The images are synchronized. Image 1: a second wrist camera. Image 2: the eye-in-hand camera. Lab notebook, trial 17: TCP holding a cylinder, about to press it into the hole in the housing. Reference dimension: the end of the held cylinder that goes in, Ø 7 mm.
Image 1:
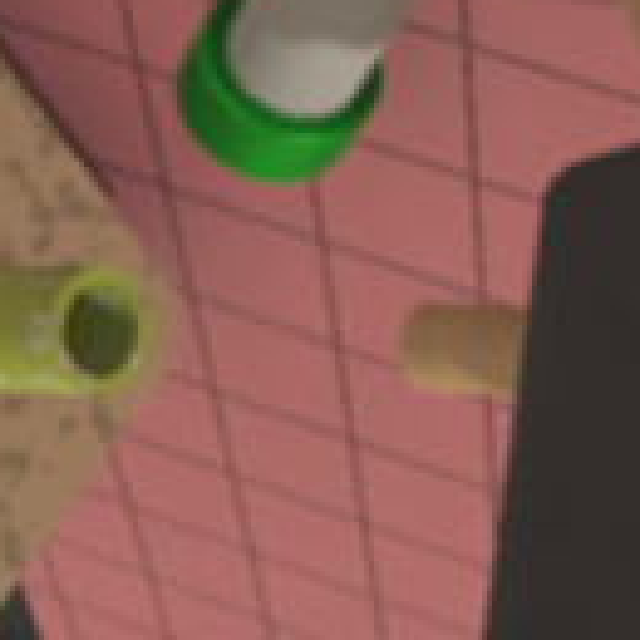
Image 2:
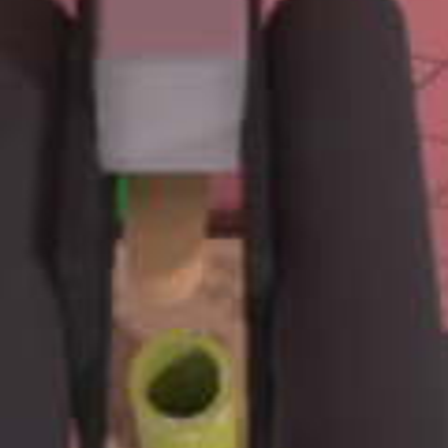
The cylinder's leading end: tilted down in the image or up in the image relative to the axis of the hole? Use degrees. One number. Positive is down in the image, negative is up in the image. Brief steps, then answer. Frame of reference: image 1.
Leading end at (421, 344)
10 mm back along its center line: (525, 352)
If it were straight, that would be at (523, 347)
The difference has a component of 4.7 px down in the image
At about 12.93 px/mm, that's 4.7 / 12.93 = 0.4 mm
Its tail end leans asin(0.4 / 10) = 2° that way, so its leading end points up in the image
Answer: -2
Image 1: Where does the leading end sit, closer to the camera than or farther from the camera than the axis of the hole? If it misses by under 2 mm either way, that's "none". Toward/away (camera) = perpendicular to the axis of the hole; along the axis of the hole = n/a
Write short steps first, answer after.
Image 1: leading end at (421, 344), hole at (100, 330)
Image 2: leading end at (164, 269), hole at (181, 380)
Let g be the gap along the axis, d the offset away from image 1's camera, and s the offset downward in image 1
s ≈ 0.3 mm
In image 1 it looks 24.2 mm out along the axis: 0.68 g + 0.73 d = 24.2
In image 2 it looks -0.2 mm across the axis (right is positive): 0.81 d + 0.58 s = -0.2
Solving: g = 36.1 mm, d = -0.5 mm
Answer: none
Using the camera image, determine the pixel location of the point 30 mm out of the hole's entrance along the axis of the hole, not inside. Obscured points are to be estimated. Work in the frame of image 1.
(365, 338)
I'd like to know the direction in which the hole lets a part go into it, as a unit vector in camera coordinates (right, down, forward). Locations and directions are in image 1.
[-0.88, 0.00, 0.48]
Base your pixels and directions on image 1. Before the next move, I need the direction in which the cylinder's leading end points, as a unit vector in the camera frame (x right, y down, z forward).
[-0.89, -0.04, 0.45]
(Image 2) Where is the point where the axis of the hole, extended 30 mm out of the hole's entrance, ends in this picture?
(169, 286)
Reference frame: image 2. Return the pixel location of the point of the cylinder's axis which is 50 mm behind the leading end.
(170, 20)
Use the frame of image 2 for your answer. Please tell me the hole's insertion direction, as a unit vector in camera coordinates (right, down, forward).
[0.02, 0.46, 0.89]
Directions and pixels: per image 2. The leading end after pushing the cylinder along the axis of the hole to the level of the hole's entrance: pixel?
(179, 385)
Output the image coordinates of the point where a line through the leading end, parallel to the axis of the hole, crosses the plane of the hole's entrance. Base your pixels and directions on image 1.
(96, 333)
